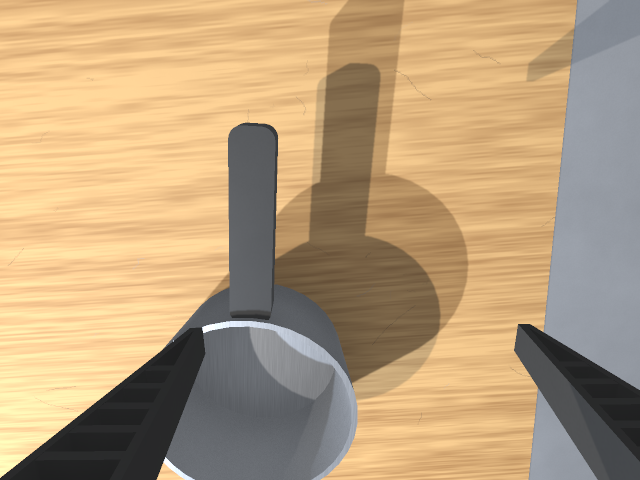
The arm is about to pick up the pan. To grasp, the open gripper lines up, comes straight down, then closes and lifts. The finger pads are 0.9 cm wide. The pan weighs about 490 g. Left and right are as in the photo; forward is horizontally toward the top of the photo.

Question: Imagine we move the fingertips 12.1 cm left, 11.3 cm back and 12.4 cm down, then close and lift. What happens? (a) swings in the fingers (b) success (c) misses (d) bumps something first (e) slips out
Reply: b

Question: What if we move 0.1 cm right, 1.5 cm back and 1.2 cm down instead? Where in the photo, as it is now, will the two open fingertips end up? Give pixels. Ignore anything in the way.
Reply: [221, 361] and [499, 359]

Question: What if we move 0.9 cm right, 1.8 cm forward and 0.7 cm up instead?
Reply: [226, 296] and [572, 292]
